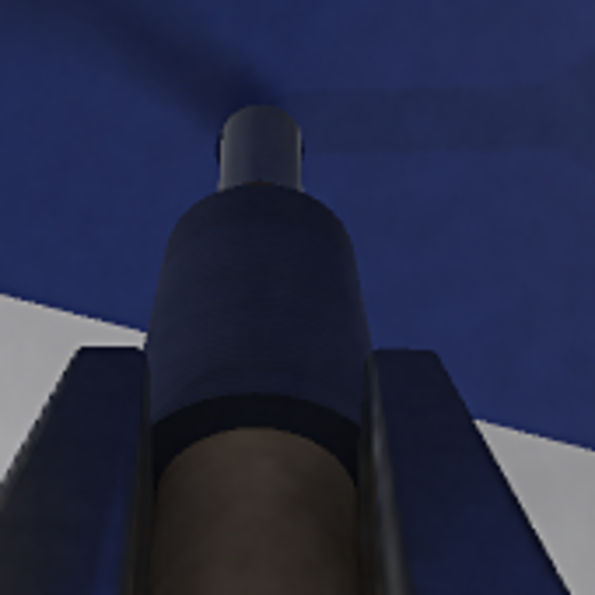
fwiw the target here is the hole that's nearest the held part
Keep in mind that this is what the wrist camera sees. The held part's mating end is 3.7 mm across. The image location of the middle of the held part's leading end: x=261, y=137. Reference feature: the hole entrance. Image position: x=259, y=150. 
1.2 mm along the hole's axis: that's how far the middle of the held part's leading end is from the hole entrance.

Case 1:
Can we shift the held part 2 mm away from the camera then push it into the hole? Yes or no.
No. Tilt the held part's rear end 5° away from the camera, pivoting on its tip. Then make that move, and push it straight in.

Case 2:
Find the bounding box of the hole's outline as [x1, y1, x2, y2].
[215, 115, 303, 185]

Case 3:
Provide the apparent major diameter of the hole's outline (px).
89

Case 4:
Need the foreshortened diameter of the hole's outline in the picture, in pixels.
70

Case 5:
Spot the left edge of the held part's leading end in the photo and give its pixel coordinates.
x=221, y=136

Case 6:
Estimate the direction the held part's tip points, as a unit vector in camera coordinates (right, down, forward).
[0.02, -0.56, 0.83]

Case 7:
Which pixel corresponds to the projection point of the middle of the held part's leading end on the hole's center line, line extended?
x=259, y=166

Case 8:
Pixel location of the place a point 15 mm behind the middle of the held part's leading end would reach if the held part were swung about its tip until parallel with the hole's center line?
x=259, y=359

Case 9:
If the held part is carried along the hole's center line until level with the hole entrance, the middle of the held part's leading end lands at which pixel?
x=261, y=121
